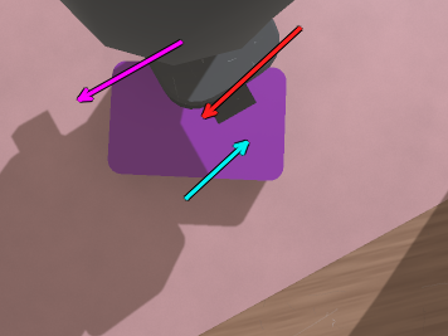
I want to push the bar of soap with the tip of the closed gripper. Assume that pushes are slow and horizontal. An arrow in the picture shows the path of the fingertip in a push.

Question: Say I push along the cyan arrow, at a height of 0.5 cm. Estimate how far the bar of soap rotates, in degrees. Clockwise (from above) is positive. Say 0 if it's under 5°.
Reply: -28
